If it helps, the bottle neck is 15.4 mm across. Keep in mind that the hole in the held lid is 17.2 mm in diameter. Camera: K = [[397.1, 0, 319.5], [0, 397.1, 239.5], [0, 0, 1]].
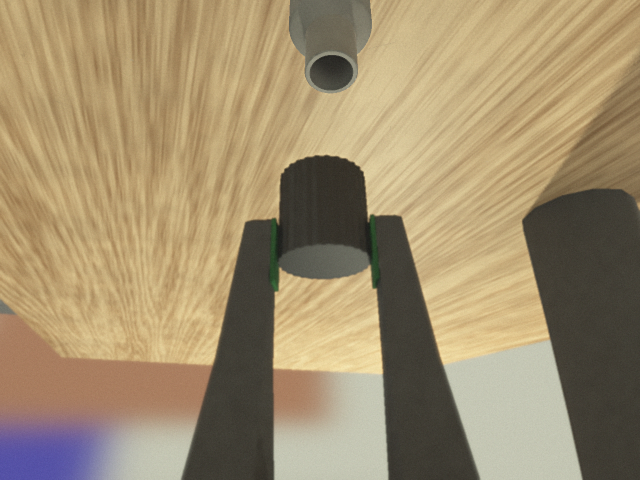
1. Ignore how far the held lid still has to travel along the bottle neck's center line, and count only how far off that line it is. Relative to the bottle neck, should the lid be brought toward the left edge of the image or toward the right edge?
It should be brought toward the right edge.

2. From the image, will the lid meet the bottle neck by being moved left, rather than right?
No

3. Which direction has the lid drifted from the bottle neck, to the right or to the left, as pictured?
It has drifted to the left.
